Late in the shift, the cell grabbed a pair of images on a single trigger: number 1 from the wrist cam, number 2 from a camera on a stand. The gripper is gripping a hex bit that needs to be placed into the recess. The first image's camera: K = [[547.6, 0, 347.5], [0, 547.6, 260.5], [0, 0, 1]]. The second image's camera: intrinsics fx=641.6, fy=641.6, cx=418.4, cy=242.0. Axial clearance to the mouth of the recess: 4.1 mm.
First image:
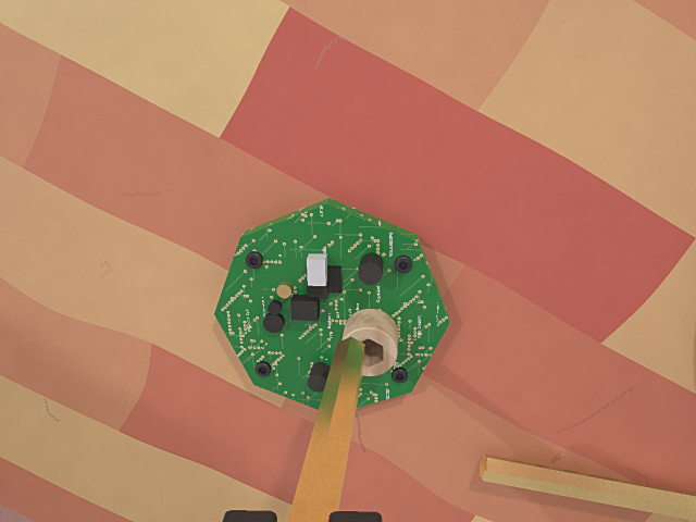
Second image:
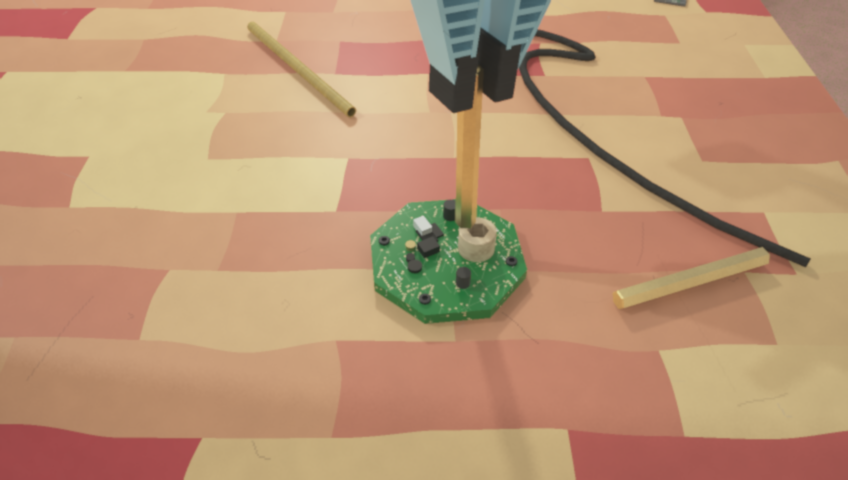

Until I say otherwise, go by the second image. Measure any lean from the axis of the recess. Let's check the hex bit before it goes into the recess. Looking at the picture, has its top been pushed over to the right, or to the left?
Left
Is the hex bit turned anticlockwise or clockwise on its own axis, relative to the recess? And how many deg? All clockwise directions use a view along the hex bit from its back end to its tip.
0°
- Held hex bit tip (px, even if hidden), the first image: [351, 349]
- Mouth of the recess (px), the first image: [368, 353]
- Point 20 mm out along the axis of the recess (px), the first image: [364, 393]
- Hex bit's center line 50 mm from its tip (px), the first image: [323, 472]
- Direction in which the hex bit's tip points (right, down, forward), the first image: [0.12, -0.35, 0.93]
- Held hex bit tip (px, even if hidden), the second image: [465, 222]
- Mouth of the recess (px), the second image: [478, 230]
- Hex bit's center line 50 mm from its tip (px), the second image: [468, 132]
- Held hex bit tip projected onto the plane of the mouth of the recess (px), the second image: [465, 229]
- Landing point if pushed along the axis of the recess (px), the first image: [352, 342]
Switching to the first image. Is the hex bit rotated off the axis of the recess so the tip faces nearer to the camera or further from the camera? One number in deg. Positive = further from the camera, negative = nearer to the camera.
1
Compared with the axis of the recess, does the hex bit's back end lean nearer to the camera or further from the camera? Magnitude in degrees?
Nearer, 1°
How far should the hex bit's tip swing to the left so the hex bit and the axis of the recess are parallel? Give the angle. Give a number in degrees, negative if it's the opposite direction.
2
